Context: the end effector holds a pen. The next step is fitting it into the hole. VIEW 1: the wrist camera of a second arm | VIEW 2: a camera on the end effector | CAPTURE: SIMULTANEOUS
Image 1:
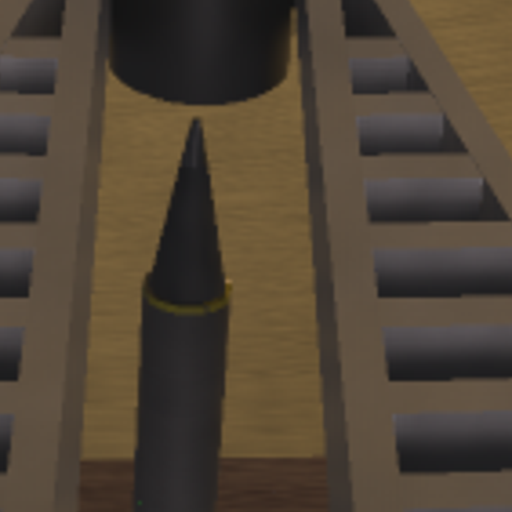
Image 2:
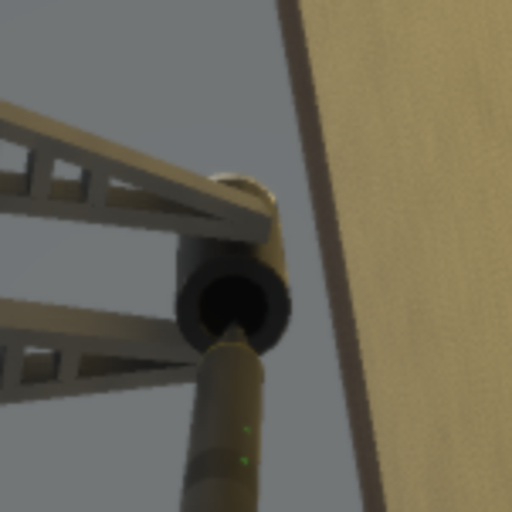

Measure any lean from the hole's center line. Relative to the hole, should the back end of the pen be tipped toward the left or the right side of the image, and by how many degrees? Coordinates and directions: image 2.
Toward the right side, 3 degrees
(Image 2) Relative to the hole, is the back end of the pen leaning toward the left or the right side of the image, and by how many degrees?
Toward the left side, 3 degrees
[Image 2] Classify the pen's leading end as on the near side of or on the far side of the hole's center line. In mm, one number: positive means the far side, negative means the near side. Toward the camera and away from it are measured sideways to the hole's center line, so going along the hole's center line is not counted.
0.0
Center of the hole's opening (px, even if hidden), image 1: (198, 66)
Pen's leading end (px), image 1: (196, 119)
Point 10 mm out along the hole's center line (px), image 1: (194, 161)
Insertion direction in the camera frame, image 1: [0.04, -0.96, -0.29]
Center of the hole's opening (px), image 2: (233, 309)
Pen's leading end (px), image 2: (235, 323)
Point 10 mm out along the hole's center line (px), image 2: (234, 335)
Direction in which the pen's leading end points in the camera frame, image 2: [0.04, -0.43, 0.90]
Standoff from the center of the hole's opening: 5.6 mm
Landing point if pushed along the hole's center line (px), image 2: (234, 309)
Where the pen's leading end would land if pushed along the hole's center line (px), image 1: (199, 65)
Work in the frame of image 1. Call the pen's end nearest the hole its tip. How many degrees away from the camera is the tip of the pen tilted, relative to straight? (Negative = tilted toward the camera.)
3°
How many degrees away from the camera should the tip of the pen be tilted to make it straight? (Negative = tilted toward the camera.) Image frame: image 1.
-3°
